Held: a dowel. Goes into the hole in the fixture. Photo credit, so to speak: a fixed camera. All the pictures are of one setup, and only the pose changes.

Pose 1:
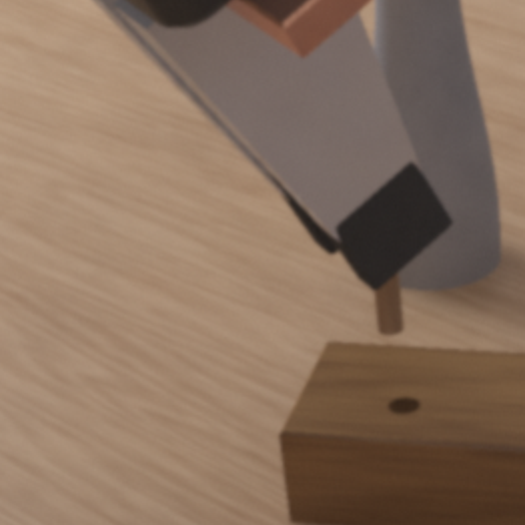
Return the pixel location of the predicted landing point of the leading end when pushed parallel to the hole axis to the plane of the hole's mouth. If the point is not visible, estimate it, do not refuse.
[397, 409]

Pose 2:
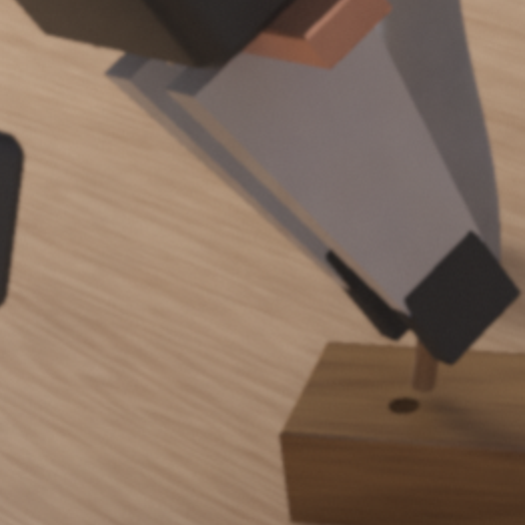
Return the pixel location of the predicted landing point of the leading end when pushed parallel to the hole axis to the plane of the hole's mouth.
[423, 395]
